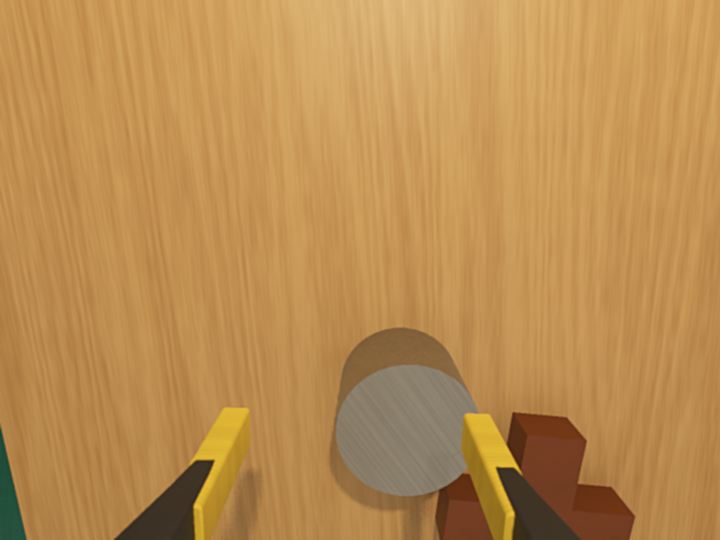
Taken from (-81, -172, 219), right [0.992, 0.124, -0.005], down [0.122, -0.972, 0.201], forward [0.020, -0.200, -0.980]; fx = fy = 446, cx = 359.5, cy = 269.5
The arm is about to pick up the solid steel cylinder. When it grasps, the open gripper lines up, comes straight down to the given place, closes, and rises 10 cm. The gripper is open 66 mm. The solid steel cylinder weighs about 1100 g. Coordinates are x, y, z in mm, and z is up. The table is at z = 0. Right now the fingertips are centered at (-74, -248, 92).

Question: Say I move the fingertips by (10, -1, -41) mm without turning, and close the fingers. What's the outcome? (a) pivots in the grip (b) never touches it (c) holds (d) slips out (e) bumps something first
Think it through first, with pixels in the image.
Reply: Open fingertips: (300, 376) and (463, 380)
Their height above the table: 51 mm
Way in: clear.
Between the pads: nothing. They close 4 mm short of it.
Answer: b

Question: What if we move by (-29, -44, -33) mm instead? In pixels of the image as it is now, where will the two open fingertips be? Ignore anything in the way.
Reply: (190, 472) and (353, 476)

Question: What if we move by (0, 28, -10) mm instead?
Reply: (264, 330) and (470, 335)
